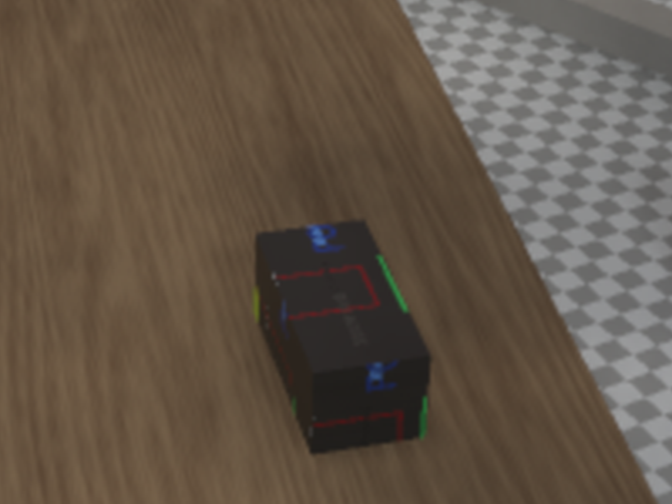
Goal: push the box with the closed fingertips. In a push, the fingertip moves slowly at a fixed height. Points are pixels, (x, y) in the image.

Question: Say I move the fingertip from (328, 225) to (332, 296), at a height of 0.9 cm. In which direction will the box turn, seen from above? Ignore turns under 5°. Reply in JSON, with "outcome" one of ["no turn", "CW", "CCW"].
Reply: {"outcome": "no turn"}
